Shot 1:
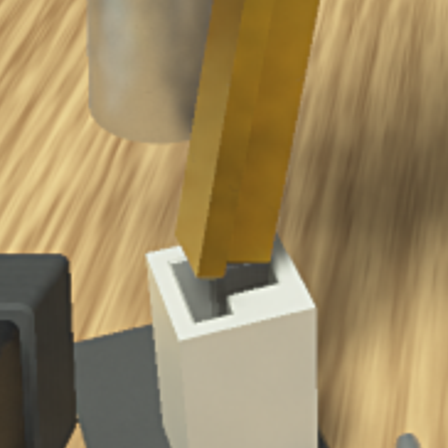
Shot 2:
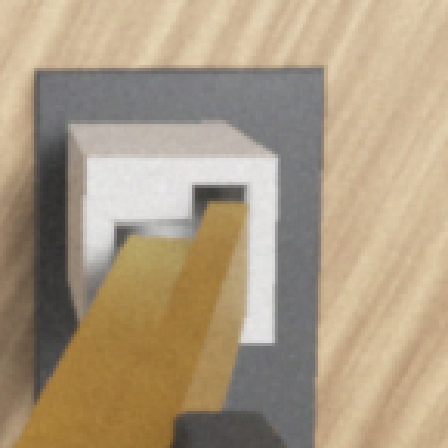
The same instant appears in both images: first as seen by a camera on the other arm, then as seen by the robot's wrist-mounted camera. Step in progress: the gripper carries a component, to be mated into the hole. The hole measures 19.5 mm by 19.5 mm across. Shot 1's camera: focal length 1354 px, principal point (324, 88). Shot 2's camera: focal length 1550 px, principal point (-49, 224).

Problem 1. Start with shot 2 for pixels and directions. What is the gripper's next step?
Tilt the component's tail end 14 degrees to the right and 8 degrees toward the top of the picture, pivoting on its tip. Then slide it straight in.
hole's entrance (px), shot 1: (228, 279)
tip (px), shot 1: (225, 259)
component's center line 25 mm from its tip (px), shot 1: (245, 147)
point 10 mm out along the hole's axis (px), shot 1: (226, 241)
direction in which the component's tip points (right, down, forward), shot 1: [-0.18, 0.92, 0.34]
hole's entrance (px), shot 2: (180, 251)
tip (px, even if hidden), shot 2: (189, 255)
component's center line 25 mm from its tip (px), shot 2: (164, 314)
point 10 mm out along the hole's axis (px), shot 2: (188, 264)
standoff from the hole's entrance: 5.9 mm
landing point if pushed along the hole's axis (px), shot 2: (183, 248)
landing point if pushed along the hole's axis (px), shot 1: (226, 281)
